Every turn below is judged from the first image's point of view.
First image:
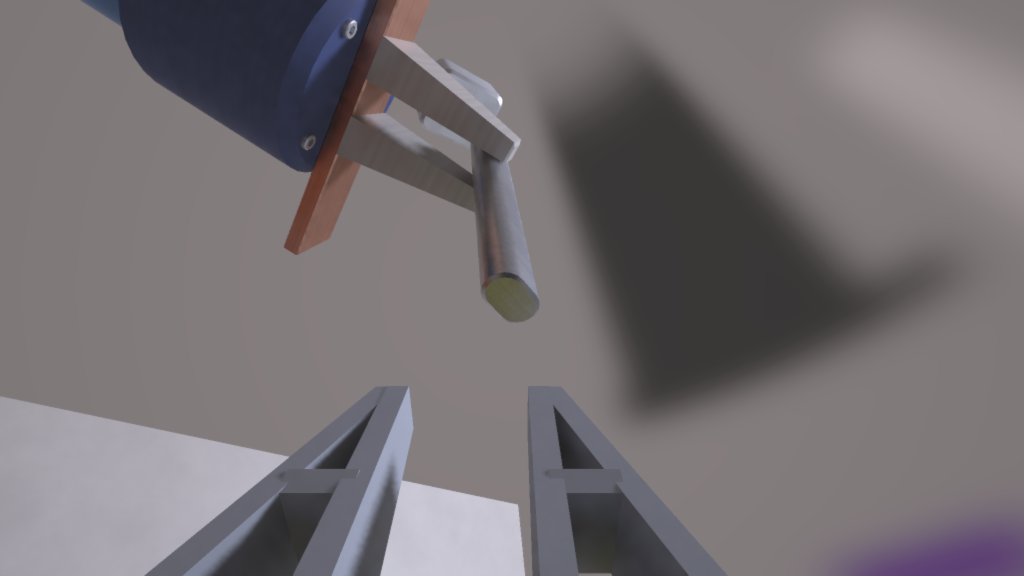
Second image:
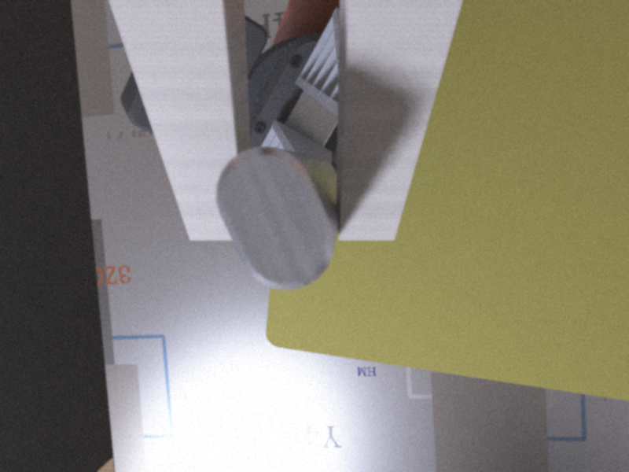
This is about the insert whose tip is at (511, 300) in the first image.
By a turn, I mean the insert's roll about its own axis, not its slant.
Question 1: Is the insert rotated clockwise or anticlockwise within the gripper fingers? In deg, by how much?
clockwise, 25°

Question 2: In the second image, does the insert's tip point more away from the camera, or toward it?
away
